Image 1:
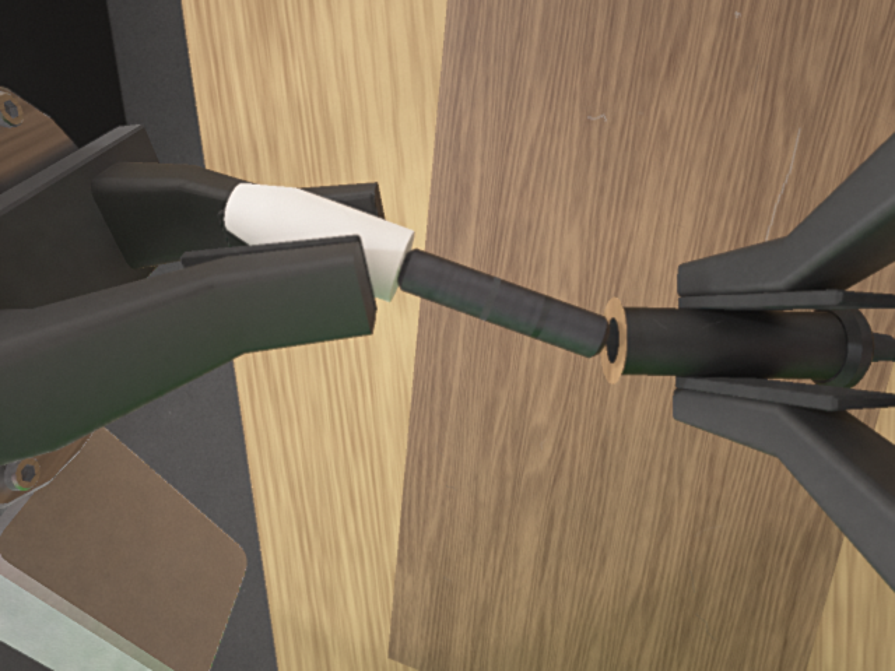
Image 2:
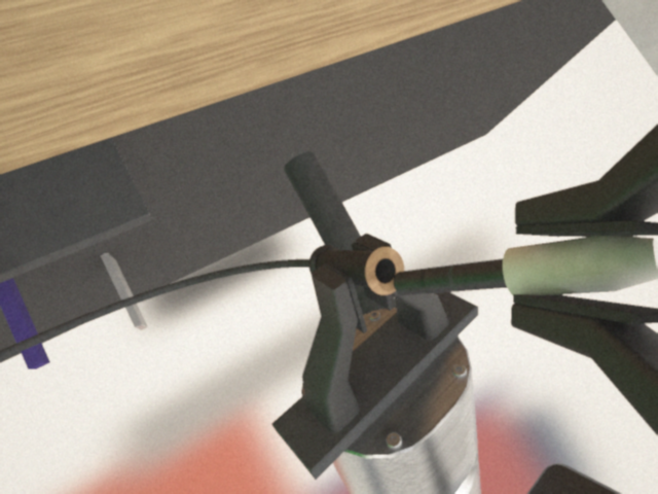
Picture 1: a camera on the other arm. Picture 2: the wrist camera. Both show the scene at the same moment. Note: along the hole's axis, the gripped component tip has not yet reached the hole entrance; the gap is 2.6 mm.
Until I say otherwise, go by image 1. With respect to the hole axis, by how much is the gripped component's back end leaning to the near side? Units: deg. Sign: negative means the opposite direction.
+1
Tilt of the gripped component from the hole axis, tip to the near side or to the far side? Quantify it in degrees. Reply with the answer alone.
far side, 1°
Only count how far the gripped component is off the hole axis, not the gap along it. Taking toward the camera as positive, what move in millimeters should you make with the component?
-4.0 mm
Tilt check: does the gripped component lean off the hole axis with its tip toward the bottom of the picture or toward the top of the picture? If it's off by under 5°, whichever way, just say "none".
down
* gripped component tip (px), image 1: (602, 339)
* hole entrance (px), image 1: (612, 340)
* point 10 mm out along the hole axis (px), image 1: (545, 338)
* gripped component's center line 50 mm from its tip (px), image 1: (266, 218)
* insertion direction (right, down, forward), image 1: [1.00, 0.03, 0.00]
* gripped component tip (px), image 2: (398, 283)
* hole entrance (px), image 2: (385, 270)
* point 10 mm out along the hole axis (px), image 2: (409, 273)
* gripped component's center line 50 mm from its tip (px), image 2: (627, 260)
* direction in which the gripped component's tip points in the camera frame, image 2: [-0.69, 0.14, 0.71]
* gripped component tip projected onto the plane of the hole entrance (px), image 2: (392, 282)
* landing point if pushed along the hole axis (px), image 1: (621, 340)
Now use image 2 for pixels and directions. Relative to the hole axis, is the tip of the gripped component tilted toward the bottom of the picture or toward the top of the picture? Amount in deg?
down, 11°
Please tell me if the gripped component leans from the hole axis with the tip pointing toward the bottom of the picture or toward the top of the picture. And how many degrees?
down, 11°
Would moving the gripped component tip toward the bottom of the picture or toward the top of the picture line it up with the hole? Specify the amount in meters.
up, 0.0029 m
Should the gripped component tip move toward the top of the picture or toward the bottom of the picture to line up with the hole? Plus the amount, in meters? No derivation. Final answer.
up, 0.0029 m
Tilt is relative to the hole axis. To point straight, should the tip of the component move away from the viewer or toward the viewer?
away
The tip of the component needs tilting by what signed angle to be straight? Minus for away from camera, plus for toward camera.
-15°
